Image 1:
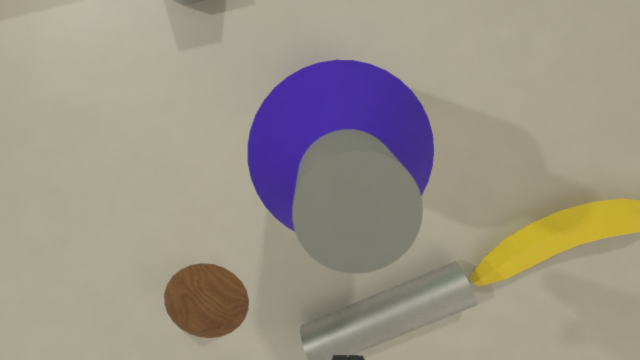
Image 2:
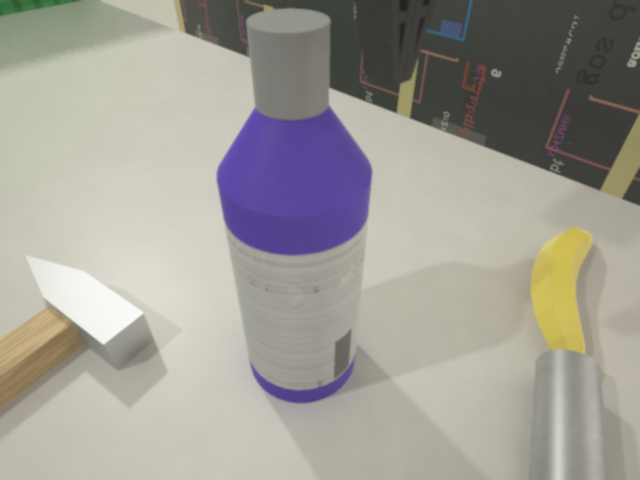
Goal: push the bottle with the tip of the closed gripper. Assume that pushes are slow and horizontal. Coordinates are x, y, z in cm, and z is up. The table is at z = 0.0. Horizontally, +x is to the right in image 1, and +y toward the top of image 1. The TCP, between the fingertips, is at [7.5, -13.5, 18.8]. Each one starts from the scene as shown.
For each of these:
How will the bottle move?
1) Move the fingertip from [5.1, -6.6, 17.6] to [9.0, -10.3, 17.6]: It starts to tip over.
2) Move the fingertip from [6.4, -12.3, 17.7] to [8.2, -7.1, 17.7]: It starts to tip over.
